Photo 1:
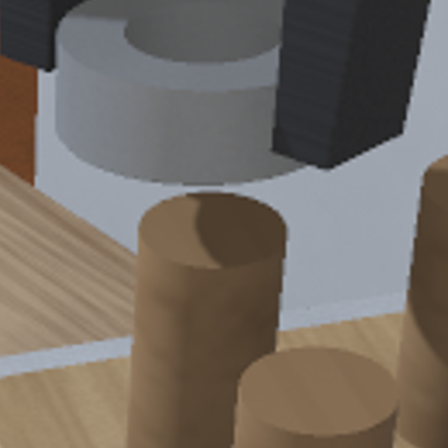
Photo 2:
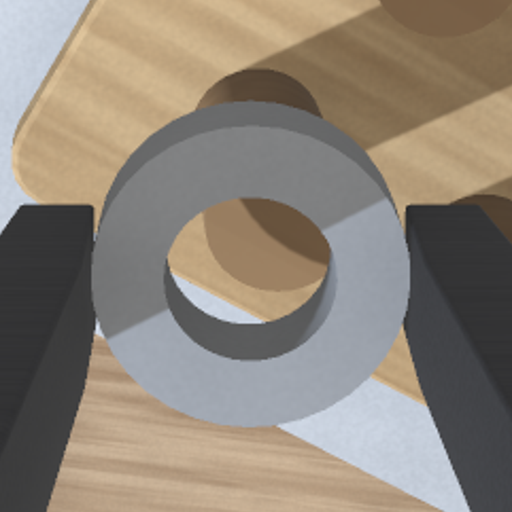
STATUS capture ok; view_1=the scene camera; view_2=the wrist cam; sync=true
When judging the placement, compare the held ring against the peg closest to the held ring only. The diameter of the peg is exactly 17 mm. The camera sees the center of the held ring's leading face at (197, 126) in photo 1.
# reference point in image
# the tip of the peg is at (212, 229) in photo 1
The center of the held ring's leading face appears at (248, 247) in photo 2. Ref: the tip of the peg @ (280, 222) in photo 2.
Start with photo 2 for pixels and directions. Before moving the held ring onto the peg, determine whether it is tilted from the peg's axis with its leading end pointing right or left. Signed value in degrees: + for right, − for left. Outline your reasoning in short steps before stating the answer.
Leading end at (248, 247)
10 mm back along its center line: (250, 277)
If it were straight, that would be at (256, 283)
The difference has a component of 4.5 px left
At about 9.88 px/mm, that's 4.5 / 9.88 = 0.5 mm
Its rear end leans asin(0.5 / 10) = 3° that way, so its leading end points right
=> 3
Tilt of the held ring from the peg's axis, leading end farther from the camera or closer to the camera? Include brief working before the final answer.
If it were straight, the held ring would be seen about 22° from end-on
It's seen about 18° from end-on
Its rear end leans 22 - 18 = 4° closer to the camera, so its leading end points farther from the camera
=> Farther
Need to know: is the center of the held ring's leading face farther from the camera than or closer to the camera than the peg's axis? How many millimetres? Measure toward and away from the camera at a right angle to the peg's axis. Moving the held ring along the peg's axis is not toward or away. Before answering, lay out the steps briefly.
Photo 2: leading end at (248, 247), peg at (280, 222)
Photo 1: leading end at (197, 126), peg at (212, 229)
Let g be the gap along the axis, d the offset away from photo 2's camera, and s the offset to the right in photo 2
s ≈ -4.0 mm
In photo 2 it looks 1.7 mm out along the axis: 0.37 g + 0.93 d + 0.02 s = 1.7
In photo 1 it looks 11.1 mm out along the axis: 0.87 g - 0.45 d - 0.21 s = 11.1
Solving: g = 10.6 mm, d = -2.3 mm
=> Closer, 2.3 mm
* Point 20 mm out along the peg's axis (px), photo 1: (225, 66)
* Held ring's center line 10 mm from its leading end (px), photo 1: (202, 40)
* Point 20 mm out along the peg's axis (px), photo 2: (298, 292)
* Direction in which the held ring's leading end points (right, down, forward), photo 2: [0.01, -0.29, 0.96]
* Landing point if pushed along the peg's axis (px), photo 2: (241, 211)
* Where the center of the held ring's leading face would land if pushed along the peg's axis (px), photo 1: (191, 211)
